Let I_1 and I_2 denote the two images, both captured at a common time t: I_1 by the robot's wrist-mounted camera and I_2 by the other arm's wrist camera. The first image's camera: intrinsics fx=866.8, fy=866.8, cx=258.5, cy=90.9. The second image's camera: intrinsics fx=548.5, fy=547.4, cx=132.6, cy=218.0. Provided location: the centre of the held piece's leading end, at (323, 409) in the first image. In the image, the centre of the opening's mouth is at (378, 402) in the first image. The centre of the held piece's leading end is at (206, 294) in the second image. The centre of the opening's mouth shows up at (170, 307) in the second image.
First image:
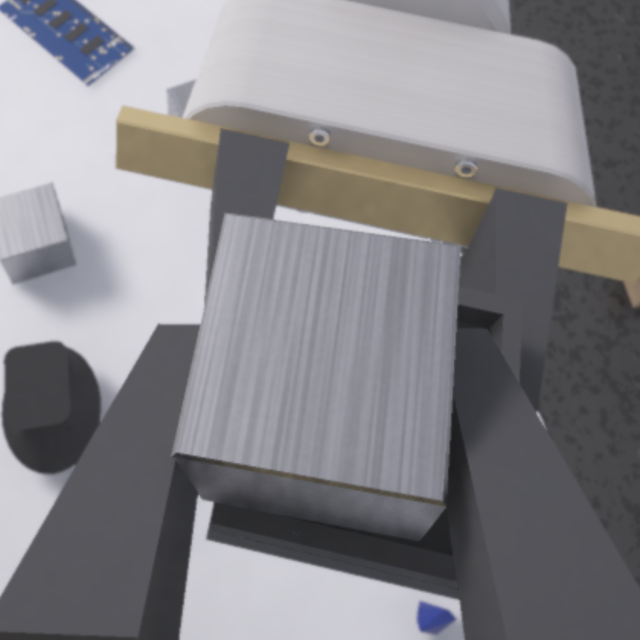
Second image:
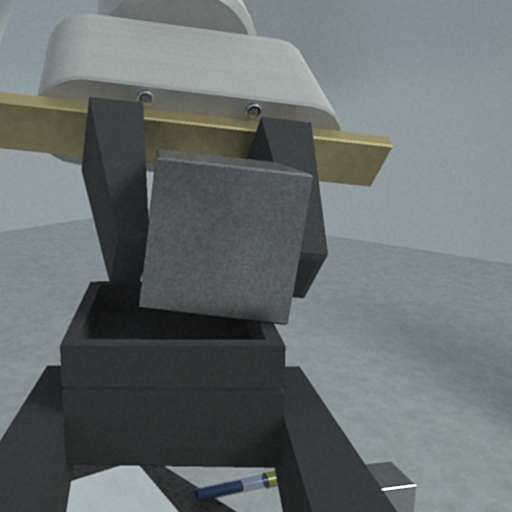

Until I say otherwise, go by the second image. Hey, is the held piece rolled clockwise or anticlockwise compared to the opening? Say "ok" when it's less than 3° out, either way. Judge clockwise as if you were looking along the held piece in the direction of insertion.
ok
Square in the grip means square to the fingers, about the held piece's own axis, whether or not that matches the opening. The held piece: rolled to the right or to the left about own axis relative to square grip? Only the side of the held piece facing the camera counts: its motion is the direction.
Left
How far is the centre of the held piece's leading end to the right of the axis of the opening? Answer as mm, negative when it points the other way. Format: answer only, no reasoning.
+8.9
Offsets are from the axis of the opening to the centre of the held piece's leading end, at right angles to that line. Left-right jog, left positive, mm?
8.9 mm
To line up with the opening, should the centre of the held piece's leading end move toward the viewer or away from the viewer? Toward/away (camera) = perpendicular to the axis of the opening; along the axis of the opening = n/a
Toward
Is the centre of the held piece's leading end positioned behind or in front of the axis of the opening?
Behind
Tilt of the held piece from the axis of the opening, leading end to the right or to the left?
Left
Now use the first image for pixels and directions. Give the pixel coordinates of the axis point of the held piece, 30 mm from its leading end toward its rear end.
(324, 353)
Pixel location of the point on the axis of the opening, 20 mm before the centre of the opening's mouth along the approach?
(404, 371)
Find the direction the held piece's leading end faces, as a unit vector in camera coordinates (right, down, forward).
[0.06, 0.55, 0.83]
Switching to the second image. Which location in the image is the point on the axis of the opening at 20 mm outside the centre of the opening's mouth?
(169, 229)
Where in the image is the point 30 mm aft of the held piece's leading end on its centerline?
(222, 177)
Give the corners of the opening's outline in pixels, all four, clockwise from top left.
(100, 284), (241, 283), (266, 339), (77, 339)
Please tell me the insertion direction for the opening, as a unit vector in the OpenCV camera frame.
[0.03, 0.98, 0.18]
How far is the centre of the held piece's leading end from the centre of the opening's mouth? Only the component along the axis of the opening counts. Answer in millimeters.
2.4 mm
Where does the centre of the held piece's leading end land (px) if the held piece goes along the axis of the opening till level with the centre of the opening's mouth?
(206, 303)
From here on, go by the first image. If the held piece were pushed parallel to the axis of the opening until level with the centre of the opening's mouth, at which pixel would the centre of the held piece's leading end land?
(321, 412)
